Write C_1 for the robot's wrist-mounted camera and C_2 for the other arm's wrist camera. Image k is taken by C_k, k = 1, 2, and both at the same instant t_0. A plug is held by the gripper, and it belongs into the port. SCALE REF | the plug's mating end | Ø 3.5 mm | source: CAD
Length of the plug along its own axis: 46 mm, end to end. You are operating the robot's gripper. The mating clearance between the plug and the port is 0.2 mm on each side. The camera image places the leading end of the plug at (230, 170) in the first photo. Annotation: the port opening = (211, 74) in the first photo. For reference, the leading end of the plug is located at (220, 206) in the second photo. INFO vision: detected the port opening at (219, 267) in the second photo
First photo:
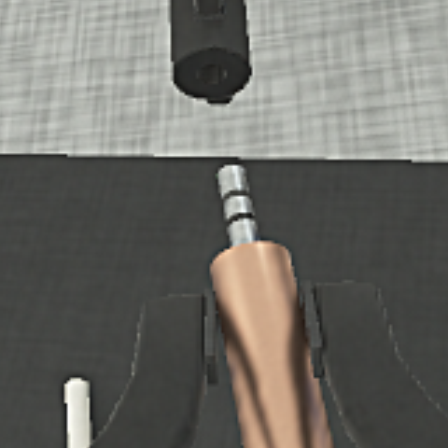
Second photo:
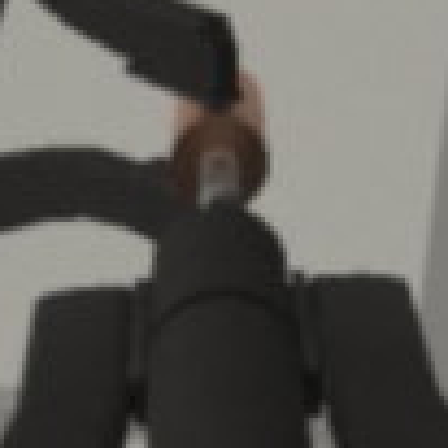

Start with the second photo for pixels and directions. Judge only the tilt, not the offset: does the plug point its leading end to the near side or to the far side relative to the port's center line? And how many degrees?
Near side, 6.4 degrees

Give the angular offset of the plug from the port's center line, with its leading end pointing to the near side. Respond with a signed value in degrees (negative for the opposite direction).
6.4
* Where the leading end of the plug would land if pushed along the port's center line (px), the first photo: (223, 75)

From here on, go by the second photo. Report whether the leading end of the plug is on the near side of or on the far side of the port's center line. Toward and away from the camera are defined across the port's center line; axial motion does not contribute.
Far side
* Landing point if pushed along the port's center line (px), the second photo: (224, 284)

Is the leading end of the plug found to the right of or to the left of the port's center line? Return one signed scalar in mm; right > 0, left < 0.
0
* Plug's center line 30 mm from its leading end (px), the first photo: (275, 384)
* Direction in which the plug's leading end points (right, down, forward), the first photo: [-0.14, -0.83, 0.53]
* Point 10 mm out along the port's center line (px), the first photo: (215, 132)
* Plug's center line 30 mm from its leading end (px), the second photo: (219, 124)
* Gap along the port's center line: 16 mm
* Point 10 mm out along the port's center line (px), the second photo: (216, 216)
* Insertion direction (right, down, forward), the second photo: [-0.02, 0.39, -0.92]

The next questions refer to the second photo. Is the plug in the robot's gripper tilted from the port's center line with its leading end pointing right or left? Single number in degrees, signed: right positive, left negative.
-0.8

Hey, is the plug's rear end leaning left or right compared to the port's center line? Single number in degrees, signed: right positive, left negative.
0.8

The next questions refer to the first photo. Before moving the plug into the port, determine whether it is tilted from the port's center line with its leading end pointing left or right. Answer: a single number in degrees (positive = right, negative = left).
-6.4

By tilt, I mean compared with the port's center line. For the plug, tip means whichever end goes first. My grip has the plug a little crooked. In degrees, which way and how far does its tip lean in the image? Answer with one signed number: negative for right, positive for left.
6.4°
